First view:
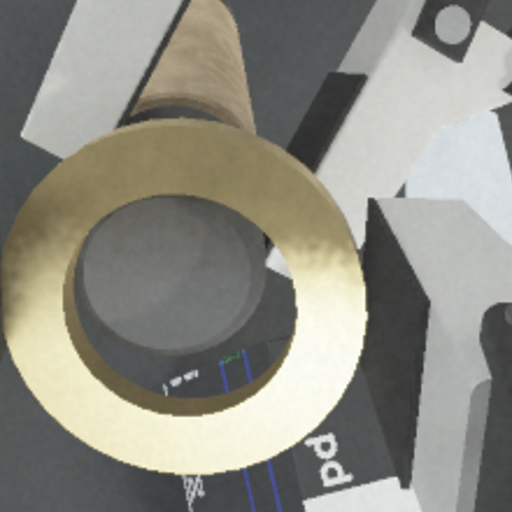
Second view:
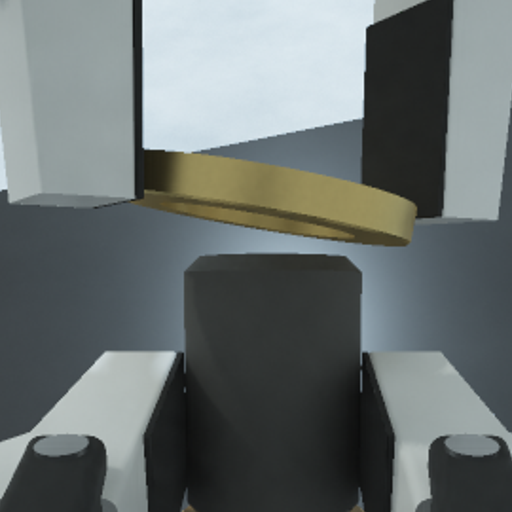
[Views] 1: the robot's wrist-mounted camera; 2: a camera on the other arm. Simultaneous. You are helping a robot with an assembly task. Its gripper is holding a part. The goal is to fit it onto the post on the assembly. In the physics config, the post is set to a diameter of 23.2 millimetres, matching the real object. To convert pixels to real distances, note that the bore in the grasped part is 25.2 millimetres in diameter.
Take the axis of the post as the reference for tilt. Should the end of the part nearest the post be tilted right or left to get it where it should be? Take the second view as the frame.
right
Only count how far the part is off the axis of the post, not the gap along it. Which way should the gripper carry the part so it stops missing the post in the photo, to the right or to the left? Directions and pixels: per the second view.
It should carry it to the right.
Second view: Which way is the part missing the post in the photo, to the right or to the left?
It's missing it to the left.
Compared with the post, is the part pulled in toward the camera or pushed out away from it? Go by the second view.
Pulled in
